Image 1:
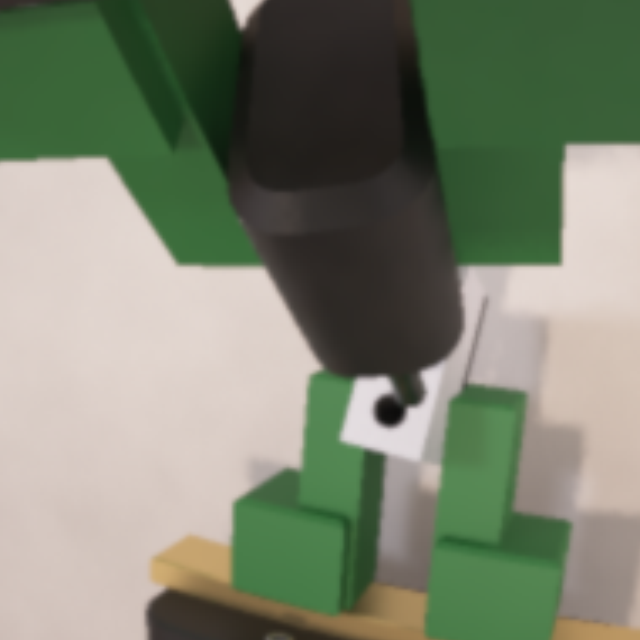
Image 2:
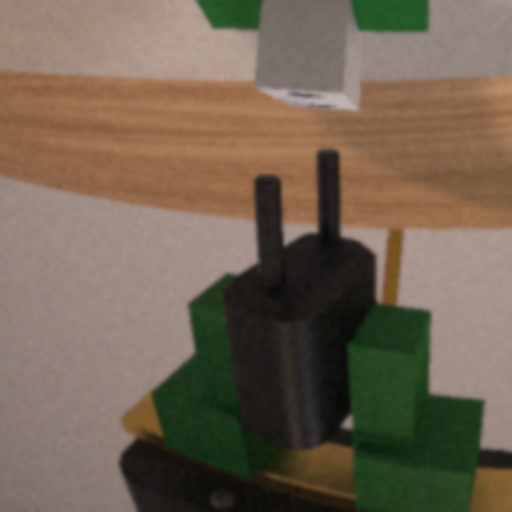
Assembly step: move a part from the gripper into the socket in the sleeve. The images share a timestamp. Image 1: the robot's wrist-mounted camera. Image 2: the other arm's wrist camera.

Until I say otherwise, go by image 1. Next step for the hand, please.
Swing the part's back end 3 deg to the left and 15 deg toward the bottom of the picture, pivoting on its tip. Turn it 22 deg clockwise, as seen from its back end. Move the part 2.3 mm to the left and 0.8 mm toward the bottom of the picture. Then slide it straight in.
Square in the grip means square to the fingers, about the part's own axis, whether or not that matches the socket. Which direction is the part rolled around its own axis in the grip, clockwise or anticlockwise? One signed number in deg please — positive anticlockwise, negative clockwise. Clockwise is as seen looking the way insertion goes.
9
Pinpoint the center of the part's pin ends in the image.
(406, 333)
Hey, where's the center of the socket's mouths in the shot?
(405, 351)
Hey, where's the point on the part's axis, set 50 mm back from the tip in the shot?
(330, 89)
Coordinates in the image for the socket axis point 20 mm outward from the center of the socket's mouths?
(373, 324)
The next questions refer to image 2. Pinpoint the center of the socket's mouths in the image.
(314, 101)
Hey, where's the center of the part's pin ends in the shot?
(300, 162)
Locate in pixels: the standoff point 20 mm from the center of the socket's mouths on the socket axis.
(309, 220)
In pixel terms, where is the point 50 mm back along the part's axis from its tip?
(312, 393)
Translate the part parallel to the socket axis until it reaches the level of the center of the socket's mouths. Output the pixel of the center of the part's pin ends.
(303, 101)
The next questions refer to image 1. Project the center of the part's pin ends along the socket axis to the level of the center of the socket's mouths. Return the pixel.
(420, 346)
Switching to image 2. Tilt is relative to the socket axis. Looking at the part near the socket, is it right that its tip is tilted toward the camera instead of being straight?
Yes
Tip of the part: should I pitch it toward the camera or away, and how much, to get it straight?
Away, 15°
